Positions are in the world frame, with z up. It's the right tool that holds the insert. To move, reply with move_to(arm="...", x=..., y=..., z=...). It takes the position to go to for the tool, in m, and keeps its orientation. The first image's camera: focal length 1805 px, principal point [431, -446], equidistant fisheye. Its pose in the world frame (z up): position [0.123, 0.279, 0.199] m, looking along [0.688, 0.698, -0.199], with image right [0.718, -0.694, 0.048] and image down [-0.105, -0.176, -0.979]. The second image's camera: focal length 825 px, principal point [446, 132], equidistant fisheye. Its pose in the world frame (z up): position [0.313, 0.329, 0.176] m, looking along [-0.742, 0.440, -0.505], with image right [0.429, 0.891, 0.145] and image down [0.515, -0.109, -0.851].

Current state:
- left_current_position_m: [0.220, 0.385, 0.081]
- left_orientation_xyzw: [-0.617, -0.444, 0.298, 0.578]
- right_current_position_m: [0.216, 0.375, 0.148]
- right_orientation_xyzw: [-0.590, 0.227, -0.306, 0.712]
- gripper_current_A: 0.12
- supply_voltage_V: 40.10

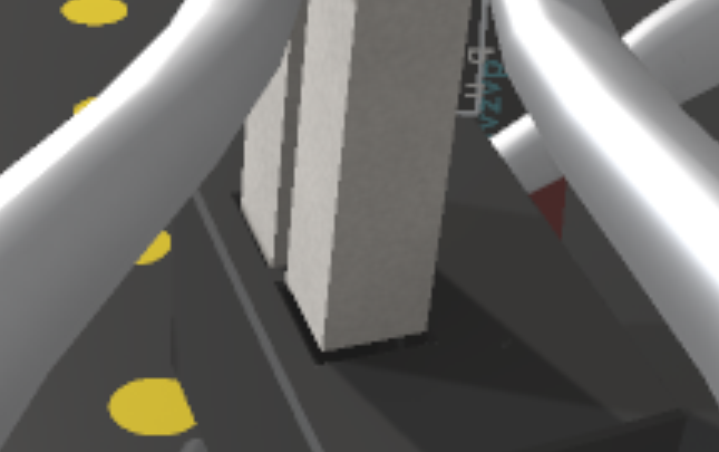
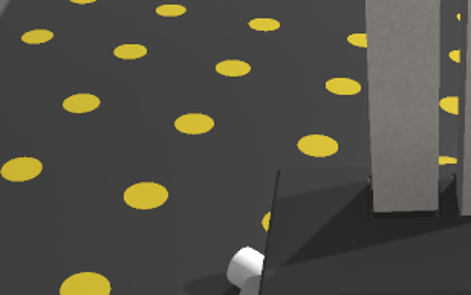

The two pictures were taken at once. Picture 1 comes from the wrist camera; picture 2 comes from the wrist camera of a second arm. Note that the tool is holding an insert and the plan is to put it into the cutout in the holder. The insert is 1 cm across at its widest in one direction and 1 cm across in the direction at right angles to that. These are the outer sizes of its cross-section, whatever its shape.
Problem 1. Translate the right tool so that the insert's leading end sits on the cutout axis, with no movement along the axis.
move_to(arm="right", x=0.216, y=0.375, z=0.148)
